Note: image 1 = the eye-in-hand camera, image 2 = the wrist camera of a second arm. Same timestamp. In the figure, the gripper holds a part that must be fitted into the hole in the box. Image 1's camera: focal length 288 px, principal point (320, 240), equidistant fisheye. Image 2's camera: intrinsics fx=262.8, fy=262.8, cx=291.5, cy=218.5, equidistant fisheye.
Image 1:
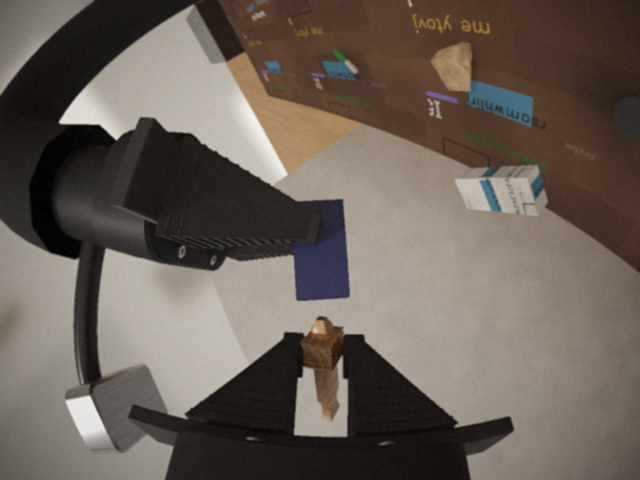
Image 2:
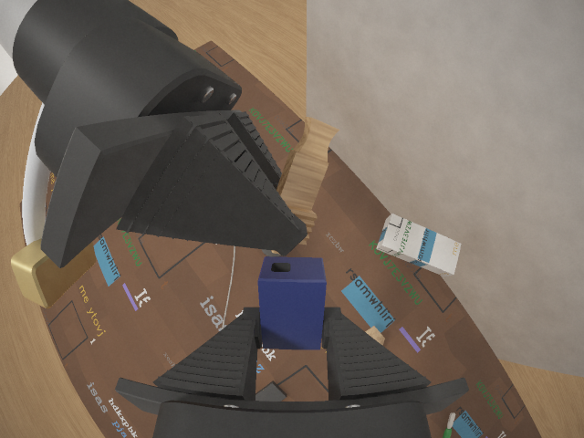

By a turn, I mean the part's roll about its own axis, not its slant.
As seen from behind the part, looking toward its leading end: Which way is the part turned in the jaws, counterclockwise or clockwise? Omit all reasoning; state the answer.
counterclockwise
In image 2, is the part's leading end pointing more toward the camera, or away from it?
away
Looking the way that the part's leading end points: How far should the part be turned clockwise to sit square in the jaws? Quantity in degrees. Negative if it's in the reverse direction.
20
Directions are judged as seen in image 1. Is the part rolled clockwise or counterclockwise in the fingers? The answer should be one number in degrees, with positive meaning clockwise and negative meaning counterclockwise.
20
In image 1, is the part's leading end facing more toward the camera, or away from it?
toward
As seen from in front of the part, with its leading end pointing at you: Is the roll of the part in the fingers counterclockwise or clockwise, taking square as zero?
clockwise
